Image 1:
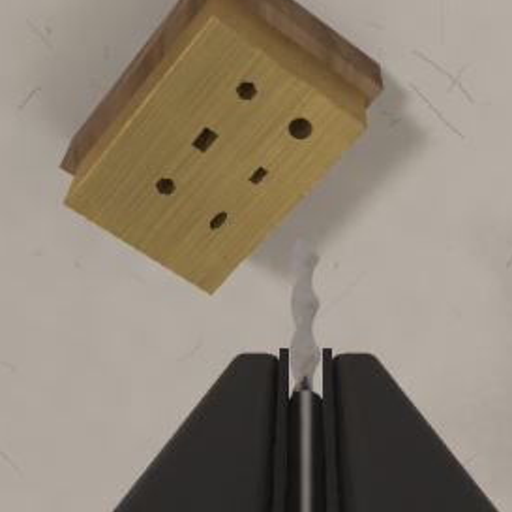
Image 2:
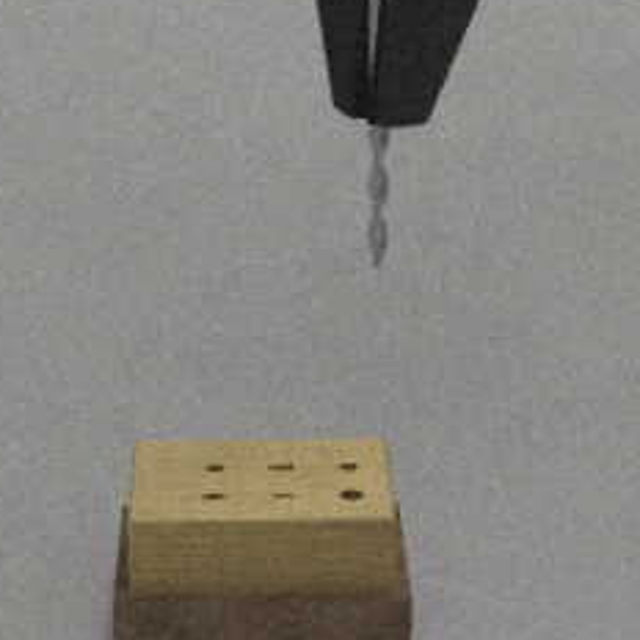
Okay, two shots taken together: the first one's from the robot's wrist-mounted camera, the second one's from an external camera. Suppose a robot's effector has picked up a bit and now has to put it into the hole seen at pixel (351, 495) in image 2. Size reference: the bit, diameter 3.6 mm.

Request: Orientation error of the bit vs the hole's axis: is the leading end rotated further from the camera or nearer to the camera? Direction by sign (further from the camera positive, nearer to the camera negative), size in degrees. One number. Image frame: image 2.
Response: -0.1

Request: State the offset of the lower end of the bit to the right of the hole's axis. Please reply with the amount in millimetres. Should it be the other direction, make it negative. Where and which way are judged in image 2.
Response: 4.0

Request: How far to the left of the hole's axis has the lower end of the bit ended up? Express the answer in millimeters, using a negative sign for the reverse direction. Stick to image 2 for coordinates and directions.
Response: -4.0

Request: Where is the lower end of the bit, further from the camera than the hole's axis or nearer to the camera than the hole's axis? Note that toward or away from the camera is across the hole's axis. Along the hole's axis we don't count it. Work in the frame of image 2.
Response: further

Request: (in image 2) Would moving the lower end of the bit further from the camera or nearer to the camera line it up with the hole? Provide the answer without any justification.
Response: nearer
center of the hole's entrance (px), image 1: (300, 128)
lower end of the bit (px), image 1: (305, 248)
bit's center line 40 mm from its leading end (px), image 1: (305, 496)
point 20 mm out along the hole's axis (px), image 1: (299, 190)
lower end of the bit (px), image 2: (376, 264)
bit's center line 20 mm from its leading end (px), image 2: (378, 150)
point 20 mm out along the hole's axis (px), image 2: (352, 387)
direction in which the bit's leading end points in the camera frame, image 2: [0.00, 0.95, 0.32]
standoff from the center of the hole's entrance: 41.5 mm
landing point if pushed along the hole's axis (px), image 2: (374, 489)
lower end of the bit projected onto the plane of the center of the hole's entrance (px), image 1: (305, 104)
